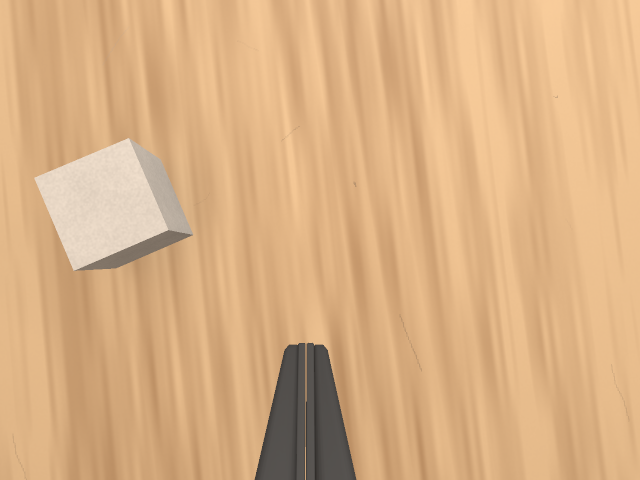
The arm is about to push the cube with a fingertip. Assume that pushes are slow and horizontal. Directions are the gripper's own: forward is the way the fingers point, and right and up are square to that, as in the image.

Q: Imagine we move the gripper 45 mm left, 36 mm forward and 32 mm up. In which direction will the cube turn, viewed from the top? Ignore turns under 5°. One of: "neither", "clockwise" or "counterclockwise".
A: counterclockwise
